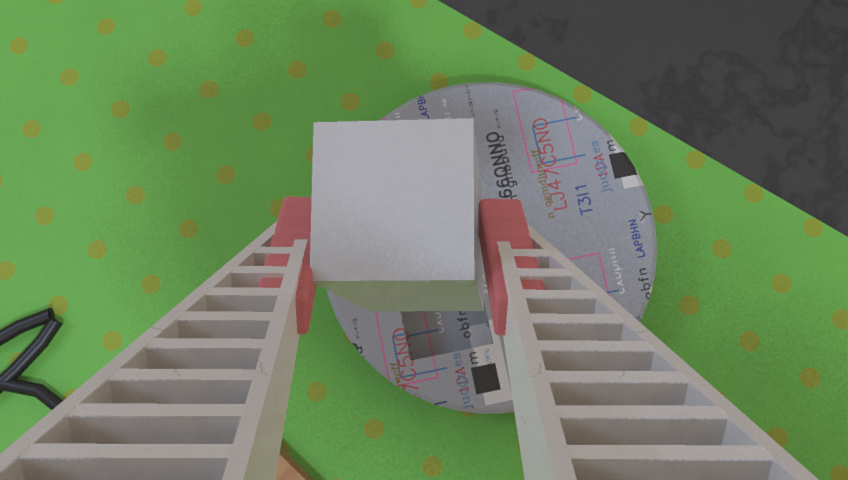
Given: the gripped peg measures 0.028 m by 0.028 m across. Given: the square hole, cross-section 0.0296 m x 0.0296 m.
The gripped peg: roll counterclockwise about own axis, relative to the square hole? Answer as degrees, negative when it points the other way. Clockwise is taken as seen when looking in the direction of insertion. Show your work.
Across its leading end, its midline runs from (371, 255) to (483, 254)
Matched to the square hole, that would run from (372, 266) to (481, 243)
So it's rolled about 12° clockwise
So: -12
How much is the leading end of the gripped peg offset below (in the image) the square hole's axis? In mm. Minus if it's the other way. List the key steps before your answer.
Leading end at (426, 255), square hole at (443, 310)
Gap along the axis ≈ 85.7 mm
Pushed straight in, it lands at (430, 292)
Its miss has a component of 17.6 px up in the image
Scale that way ≈ 2.85 px/mm
Offset = 17.6 / 2.85 = 6.2 mm
So: -6.2
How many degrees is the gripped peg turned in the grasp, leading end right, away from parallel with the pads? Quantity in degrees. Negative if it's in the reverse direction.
7
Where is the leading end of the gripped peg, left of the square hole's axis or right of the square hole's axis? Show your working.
Leading end at (426, 255), square hole at (443, 310)
Gap along the axis ≈ 85.7 mm
Pushed straight in, it lands at (430, 292)
Its miss has a component of 12.9 px left
Scale that way ≈ 2.86 px/mm
Offset = 12.9 / 2.86 = 4.5 mm
So: Left
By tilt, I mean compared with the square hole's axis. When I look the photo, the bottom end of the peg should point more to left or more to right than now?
left
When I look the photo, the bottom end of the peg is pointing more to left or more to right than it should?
right
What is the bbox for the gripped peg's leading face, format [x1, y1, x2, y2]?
[370, 199, 483, 311]
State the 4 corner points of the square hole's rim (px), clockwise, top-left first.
(393, 277), (475, 261), (493, 343), (409, 360)
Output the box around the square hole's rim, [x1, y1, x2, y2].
[393, 261, 493, 360]
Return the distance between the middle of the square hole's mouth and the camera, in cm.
29.3 cm
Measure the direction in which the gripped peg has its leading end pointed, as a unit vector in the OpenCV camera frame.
[0.09, 0.16, 0.98]
